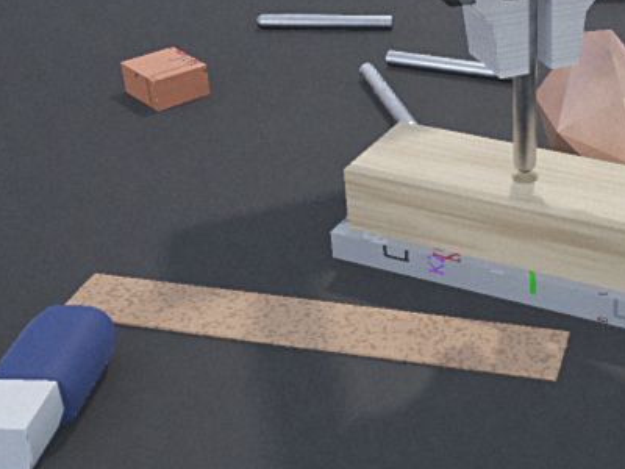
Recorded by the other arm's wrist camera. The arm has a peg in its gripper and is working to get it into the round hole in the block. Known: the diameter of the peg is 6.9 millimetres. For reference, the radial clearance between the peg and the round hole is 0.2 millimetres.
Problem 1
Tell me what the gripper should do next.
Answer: It's lined up and straight, so guide it straight in.
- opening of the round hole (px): (524, 176)
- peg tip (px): (524, 171)
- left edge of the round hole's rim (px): (512, 176)
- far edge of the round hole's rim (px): (524, 171)
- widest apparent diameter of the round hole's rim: 24 px
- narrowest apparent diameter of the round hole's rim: 12 px
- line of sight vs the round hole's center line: 61°
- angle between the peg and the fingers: 0°
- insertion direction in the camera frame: [-0.02, 0.87, 0.49]
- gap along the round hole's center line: 2 mm
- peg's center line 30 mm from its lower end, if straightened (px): (524, 81)
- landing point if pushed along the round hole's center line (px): (524, 176)
